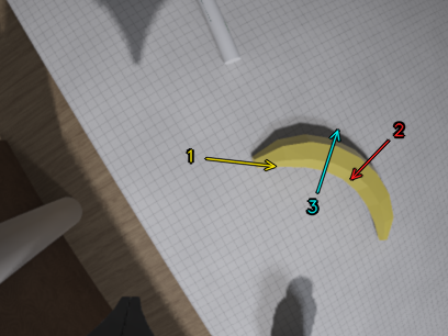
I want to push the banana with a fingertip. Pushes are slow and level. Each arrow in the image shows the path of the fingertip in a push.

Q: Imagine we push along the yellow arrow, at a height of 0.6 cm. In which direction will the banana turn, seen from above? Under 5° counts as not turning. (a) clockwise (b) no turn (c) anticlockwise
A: b
